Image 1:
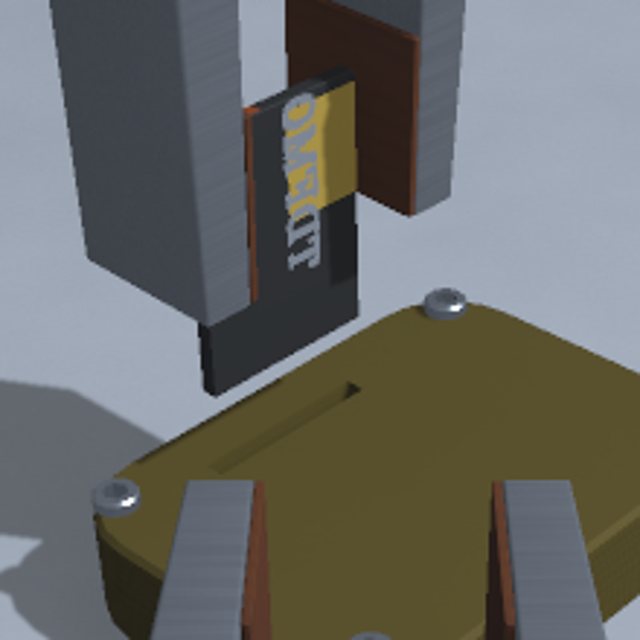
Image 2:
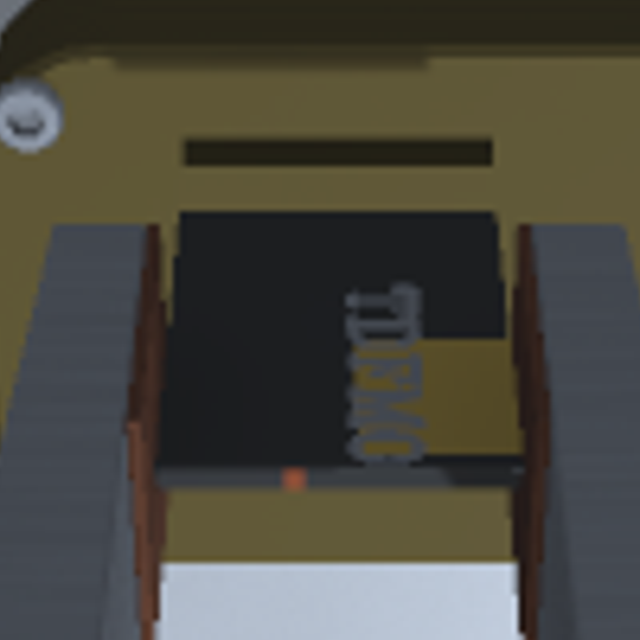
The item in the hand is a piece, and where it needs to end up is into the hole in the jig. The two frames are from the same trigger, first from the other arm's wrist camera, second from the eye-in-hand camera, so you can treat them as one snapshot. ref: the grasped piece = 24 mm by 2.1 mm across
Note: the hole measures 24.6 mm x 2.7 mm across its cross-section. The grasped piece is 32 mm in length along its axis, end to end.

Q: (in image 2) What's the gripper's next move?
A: It's lined up and straight, so push it straight in.
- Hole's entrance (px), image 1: [286, 426]
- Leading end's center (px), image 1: [283, 354]
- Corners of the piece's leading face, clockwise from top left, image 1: [203, 392], [346, 312], [358, 318], [215, 399]
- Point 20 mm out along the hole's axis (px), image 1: [278, 284]
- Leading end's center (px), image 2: [337, 222]
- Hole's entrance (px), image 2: [337, 152]
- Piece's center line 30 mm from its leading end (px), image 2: [339, 460]
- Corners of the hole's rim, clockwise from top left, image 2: [181, 137], [493, 137], [492, 167], [183, 167]
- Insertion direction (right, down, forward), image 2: [0.00, -0.58, 0.81]
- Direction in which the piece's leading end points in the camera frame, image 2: [0.00, -0.58, 0.81]
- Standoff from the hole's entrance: 10 mm
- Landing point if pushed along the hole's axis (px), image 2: [337, 153]
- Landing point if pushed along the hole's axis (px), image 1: [287, 426]
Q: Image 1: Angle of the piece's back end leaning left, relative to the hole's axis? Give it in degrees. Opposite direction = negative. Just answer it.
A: 0
